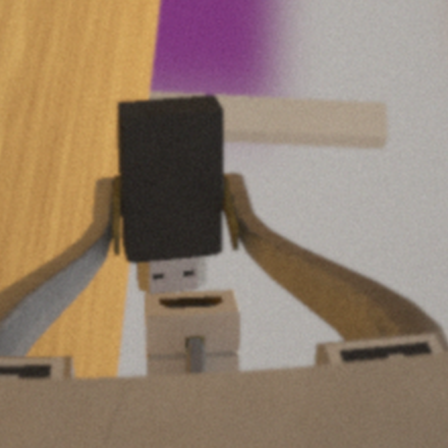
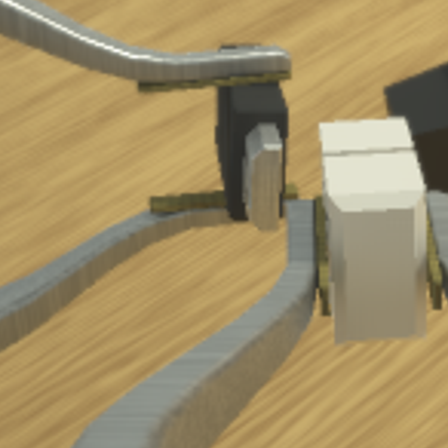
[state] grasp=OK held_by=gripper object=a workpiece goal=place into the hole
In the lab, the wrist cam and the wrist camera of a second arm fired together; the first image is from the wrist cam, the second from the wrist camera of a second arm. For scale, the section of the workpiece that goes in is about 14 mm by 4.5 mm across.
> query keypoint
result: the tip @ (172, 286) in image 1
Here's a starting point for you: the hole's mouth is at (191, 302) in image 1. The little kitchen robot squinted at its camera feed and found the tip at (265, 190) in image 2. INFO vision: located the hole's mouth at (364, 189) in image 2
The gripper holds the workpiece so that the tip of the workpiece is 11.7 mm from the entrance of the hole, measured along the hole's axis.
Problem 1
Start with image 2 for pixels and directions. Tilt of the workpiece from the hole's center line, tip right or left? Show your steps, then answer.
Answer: Tip at (265, 190)
30 mm back along its center line: (245, 115)
If it were straight, that would be at (263, 113)
The difference has a component of 18.2 px left
At about 5.9 px/mm, that's 18.2 / 5.9 = 3.1 mm
Its tail end leans asin(3.1 / 30) = 6° that way, so its tip points right
So: right
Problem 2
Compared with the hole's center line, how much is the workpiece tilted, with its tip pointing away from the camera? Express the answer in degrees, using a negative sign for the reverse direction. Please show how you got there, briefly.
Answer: Tip at (265, 190)
30 mm back along its center line: (245, 115)
If it were straight, that would be at (263, 113)
The difference has a component of 0.4 px away from the camera
At about 5.47 px/mm, that's 0.4 / 5.47 = 0.1 mm
Its tail end leans asin(0.1 / 30) = 0° that way
So: 0
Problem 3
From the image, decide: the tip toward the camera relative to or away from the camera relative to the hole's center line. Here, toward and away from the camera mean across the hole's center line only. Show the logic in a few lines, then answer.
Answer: Image 2: tip at (265, 190), hole at (364, 189)
Image 1: tip at (172, 286), hole at (191, 302)
Let g be the gap along the axis, d the offset away from image 2's camera, and s the offset to the right in image 2
s ≈ -14.0 mm
In image 2 it looks 2.5 mm out along the axis: 0.44 g - 0.89 d - 0.08 s = 2.5
In image 1 it looks 3.3 mm out along the axis: 0.87 g - 0.02 d + 0.49 s = 3.3
Solving: g = 11.8 mm, d = 4.3 mm
So: away
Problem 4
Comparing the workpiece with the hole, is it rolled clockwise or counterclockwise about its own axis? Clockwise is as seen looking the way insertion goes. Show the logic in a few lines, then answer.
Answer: Across its tip, its midline runs from (249, 190) to (280, 190)
Matched to the hole, that would run from (249, 192) to (280, 189)
So it's rolled about 6° counterclockwise
So: counterclockwise
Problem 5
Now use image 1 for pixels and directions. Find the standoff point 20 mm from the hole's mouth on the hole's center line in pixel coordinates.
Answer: (190, 221)
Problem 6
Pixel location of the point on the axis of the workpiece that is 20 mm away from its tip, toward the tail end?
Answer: (171, 200)
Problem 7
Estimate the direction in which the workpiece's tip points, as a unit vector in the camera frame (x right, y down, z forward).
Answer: [0.02, 0.93, 0.36]
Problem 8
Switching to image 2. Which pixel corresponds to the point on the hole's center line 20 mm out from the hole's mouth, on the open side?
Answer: (353, 132)
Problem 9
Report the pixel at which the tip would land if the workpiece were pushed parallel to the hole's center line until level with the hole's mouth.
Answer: (265, 227)
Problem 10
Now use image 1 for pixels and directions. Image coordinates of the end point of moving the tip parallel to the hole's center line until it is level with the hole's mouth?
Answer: (173, 334)
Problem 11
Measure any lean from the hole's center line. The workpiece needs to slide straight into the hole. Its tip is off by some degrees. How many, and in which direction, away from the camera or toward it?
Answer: 6 degrees, away from the camera.
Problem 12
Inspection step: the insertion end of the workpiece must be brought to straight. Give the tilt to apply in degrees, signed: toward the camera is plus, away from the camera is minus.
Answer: 6°
